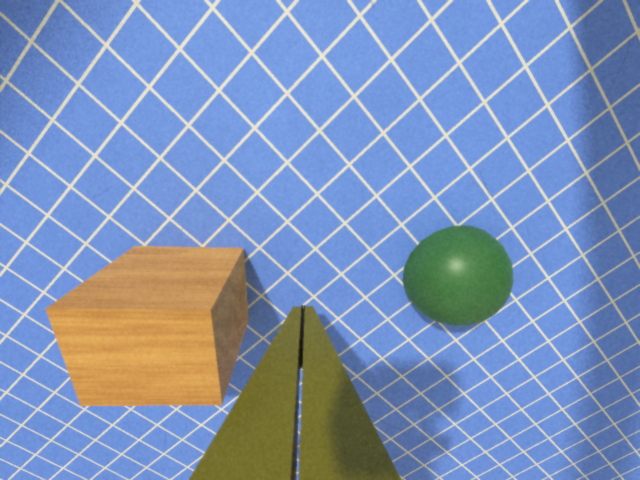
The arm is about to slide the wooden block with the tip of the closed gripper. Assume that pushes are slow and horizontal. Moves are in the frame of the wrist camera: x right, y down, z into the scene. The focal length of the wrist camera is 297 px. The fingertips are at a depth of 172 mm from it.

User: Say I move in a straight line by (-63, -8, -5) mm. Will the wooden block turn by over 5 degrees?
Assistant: No

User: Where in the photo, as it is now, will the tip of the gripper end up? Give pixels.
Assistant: (190, 300)

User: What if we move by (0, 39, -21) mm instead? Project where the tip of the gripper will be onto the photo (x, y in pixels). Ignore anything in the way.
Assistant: (300, 401)
